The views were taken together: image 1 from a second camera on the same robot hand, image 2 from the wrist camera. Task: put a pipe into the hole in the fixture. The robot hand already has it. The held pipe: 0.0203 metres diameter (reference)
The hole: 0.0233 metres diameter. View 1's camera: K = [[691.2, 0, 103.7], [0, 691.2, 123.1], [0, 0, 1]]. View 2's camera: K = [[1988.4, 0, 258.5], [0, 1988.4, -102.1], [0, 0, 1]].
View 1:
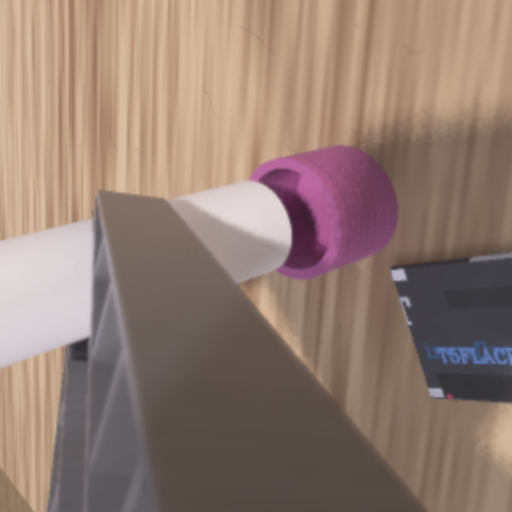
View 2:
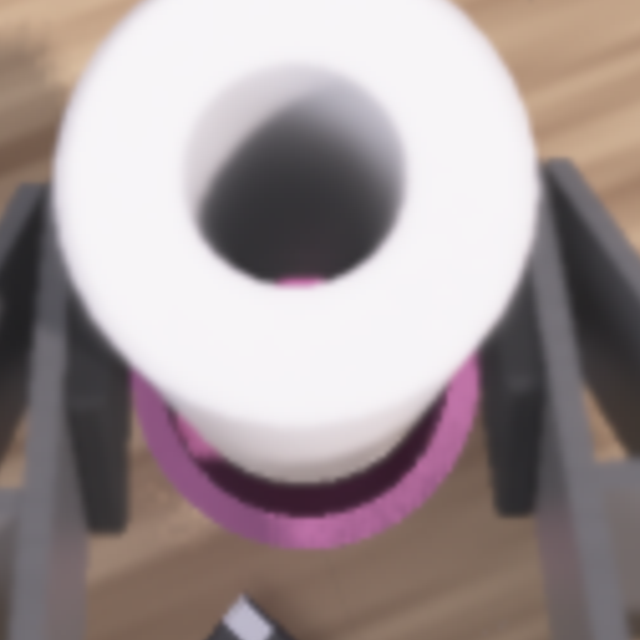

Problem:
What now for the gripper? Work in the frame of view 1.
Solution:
It's lined up and straight, so guide it straight in.
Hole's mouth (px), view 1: [288, 218]
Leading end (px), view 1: [255, 226]
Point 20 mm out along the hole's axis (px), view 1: [224, 238]
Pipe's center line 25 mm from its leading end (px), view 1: [167, 252]
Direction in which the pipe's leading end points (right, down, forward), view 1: [0.82, -0.13, 0.56]
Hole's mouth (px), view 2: [304, 366]
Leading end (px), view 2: [302, 343]
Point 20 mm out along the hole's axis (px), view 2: [303, 341]
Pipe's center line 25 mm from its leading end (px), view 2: [300, 303]
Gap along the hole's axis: 10 mm
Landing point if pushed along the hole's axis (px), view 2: [303, 355]
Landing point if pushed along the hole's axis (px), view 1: [285, 217]
